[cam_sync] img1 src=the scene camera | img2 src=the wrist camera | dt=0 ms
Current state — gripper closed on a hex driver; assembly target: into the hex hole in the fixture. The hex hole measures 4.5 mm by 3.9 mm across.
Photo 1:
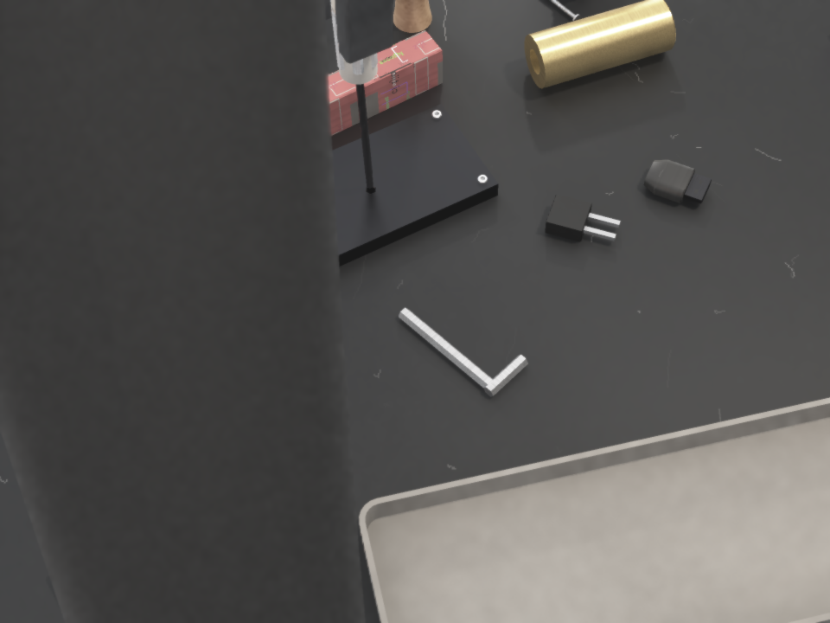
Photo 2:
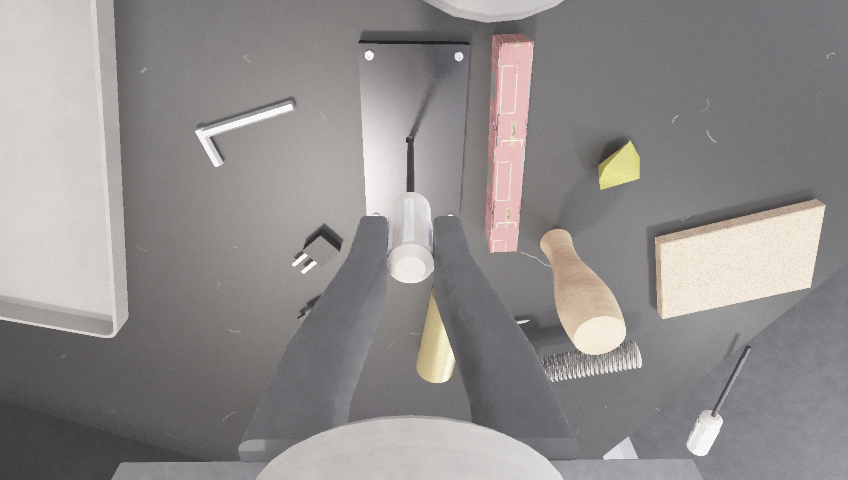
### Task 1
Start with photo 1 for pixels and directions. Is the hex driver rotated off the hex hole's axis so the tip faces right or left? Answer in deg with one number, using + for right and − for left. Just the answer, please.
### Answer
0
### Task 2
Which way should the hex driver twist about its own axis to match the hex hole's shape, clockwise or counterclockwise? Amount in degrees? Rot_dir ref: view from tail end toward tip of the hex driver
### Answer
Hard to tell from this view: somewhere between 25 degrees clockwise and 12 degrees counterclockwise. A closer look or another angle would help.
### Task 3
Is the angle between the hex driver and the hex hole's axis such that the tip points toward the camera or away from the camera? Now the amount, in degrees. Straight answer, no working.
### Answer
0 degrees
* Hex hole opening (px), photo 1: (370, 189)
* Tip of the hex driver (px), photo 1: (370, 185)
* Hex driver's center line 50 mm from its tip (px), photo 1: (363, 117)
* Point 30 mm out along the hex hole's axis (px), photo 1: (367, 149)
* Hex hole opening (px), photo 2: (410, 140)
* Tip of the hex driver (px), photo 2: (410, 141)
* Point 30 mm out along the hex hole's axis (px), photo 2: (409, 160)
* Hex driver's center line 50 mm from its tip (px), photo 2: (410, 178)
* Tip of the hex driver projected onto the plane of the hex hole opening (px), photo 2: (410, 139)
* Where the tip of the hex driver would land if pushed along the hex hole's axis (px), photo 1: (370, 189)
